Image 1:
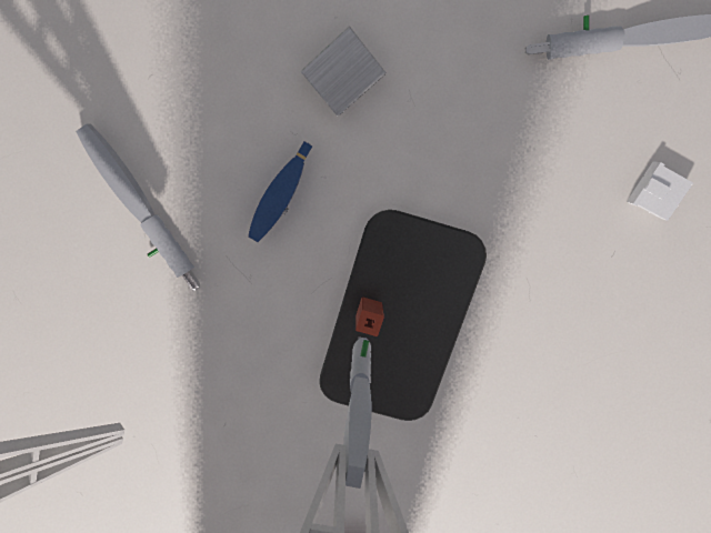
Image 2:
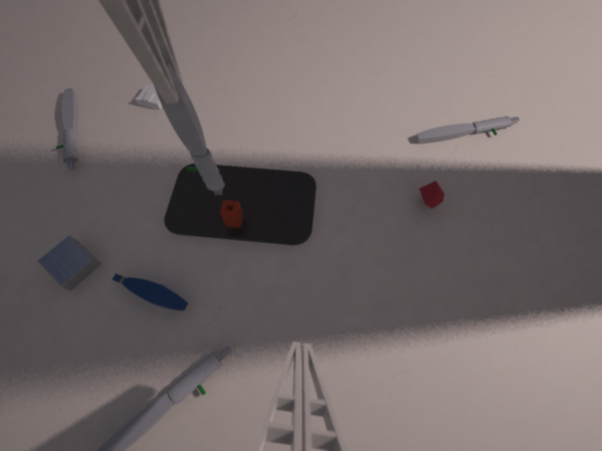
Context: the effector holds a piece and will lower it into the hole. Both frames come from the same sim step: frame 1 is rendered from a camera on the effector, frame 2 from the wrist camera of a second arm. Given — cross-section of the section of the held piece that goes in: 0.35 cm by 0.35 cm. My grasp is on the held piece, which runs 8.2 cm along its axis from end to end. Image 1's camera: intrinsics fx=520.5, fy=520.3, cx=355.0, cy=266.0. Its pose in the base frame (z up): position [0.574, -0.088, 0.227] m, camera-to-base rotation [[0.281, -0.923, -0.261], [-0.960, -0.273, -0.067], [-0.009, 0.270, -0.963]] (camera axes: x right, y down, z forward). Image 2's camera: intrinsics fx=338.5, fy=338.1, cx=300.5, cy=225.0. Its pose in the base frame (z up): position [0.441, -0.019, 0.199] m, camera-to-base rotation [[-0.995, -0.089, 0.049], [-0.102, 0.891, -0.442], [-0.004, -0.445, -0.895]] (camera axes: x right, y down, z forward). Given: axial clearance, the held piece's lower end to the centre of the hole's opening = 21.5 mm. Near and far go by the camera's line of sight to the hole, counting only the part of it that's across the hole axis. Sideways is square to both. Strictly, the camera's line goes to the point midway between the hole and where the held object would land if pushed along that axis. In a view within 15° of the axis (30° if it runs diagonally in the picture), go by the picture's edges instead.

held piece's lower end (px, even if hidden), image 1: (362, 340)
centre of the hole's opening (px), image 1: (369, 323)
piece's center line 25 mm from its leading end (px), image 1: (360, 368)
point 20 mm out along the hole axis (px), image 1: (370, 342)
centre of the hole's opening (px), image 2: (229, 207)
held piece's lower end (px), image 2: (219, 193)
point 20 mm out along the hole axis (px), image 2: (222, 190)
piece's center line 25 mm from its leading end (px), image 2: (207, 167)
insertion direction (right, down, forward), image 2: [0.00, 0.45, 0.90]
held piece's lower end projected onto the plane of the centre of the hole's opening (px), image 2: (227, 212)
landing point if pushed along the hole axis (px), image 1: (362, 319)
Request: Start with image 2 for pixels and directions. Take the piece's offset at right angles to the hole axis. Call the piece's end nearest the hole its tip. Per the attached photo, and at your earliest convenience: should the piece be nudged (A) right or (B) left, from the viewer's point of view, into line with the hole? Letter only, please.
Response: A
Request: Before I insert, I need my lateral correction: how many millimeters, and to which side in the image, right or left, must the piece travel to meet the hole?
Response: 2.3 mm, right
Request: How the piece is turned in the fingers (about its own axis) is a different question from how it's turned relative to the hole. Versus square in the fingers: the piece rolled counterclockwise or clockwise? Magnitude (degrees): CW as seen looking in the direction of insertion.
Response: Unclear from this view: probably between 15 degrees clockwise and 19 degrees counterclockwise. A closer look or another angle would help.
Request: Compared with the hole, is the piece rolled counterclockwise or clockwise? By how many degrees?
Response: Can't tell exactly from this view: probably between 2 degrees clockwise and 32 degrees counterclockwise. A closer look or another angle would help.
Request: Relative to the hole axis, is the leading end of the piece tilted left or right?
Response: right
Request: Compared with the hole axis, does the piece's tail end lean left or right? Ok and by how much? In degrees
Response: left, 2 degrees
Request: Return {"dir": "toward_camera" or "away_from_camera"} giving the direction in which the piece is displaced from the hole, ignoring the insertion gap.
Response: {"dir": "toward_camera"}
